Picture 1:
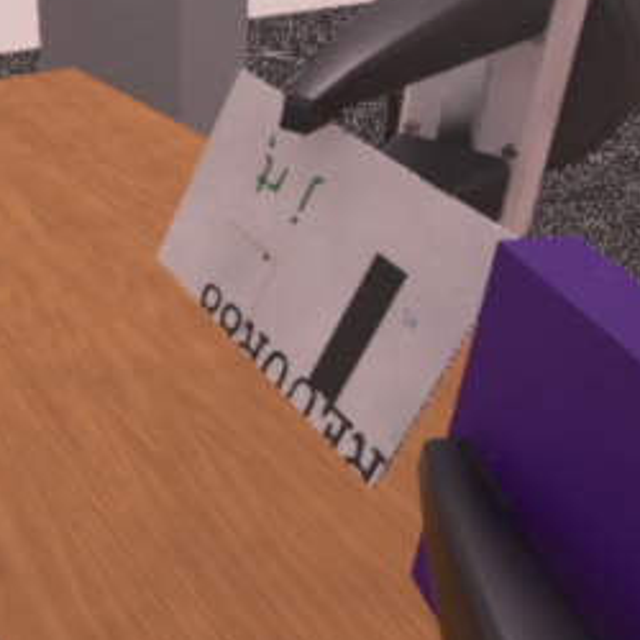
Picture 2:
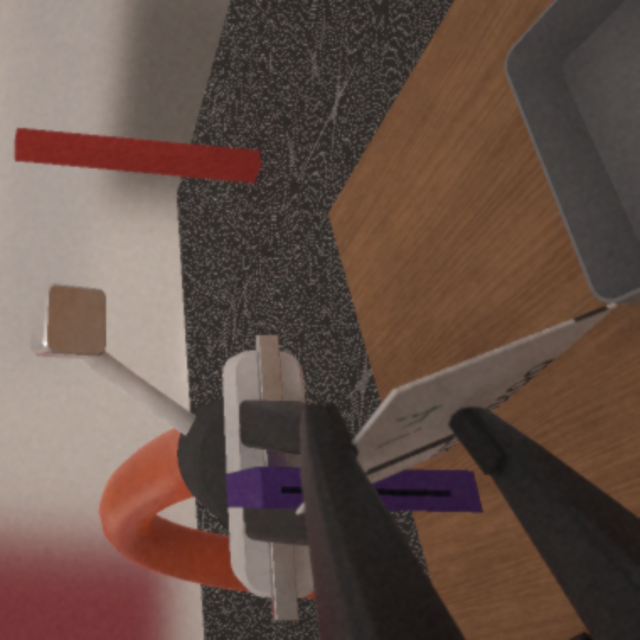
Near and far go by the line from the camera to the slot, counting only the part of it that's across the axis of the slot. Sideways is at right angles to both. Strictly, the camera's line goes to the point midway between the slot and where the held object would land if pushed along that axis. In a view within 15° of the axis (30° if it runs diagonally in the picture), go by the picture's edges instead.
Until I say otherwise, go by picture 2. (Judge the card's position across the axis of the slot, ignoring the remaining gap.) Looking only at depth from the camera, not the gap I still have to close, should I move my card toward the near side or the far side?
Toward the far side.
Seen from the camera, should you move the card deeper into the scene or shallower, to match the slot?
Deeper
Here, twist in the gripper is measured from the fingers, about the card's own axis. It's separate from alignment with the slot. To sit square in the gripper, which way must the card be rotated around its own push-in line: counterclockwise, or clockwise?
It must be rotated clockwise, by 20 degrees.
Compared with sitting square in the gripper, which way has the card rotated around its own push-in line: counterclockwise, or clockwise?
It has rotated counterclockwise, by 20 degrees.
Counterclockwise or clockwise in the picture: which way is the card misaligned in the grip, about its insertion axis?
counterclockwise
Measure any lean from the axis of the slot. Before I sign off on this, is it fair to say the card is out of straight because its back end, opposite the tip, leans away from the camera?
No
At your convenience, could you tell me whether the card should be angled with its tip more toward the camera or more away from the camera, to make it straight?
Toward
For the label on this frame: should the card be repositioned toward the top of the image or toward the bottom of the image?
Bottom
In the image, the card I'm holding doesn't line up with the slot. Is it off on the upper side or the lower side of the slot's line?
upper
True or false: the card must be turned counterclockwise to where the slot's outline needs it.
False
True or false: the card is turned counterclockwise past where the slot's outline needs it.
True
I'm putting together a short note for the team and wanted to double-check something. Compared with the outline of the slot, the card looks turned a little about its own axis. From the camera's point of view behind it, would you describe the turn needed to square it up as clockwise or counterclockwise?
Clockwise
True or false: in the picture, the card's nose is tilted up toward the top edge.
False
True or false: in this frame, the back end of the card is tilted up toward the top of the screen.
True
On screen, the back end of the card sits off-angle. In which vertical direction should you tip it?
Down
